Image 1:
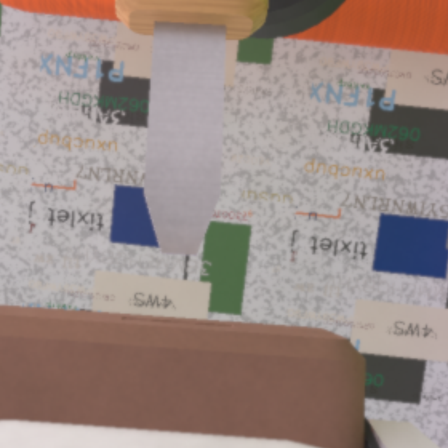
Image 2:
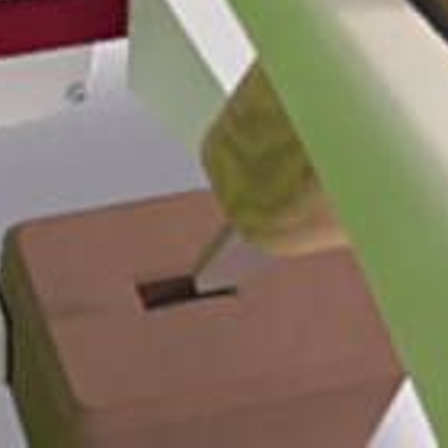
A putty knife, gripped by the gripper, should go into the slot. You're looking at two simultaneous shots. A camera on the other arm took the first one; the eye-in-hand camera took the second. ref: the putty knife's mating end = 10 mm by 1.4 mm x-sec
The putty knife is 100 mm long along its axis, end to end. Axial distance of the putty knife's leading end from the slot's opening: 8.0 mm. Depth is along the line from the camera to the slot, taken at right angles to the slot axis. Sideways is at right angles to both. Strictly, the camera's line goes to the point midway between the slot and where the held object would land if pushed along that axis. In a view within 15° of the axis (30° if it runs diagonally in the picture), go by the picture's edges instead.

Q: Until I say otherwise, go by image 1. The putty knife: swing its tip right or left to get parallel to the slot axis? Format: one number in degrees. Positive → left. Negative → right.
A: 1
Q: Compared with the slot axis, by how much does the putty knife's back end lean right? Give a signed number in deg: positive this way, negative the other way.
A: -1
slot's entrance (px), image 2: [182, 285]
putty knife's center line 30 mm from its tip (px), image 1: [189, 36]
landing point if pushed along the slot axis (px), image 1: [174, 319]
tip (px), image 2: [213, 286]
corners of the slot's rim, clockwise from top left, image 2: [134, 281], [218, 265], [231, 290], [145, 306]
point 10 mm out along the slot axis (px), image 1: [183, 237]
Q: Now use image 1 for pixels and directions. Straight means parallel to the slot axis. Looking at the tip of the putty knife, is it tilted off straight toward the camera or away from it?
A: Toward
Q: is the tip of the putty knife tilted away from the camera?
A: no
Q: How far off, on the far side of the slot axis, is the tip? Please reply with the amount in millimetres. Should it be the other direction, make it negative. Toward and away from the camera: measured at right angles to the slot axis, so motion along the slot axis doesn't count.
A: 4.4
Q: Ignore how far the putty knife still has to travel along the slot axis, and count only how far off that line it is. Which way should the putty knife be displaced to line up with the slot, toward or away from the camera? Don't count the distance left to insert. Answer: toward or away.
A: toward
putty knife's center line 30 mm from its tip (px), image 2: [298, 189]
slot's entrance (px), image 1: [177, 322]
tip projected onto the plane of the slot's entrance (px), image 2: [202, 320]
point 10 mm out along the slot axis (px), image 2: [195, 243]
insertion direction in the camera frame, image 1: [-0.07, 0.97, -0.25]
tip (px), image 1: [179, 254]
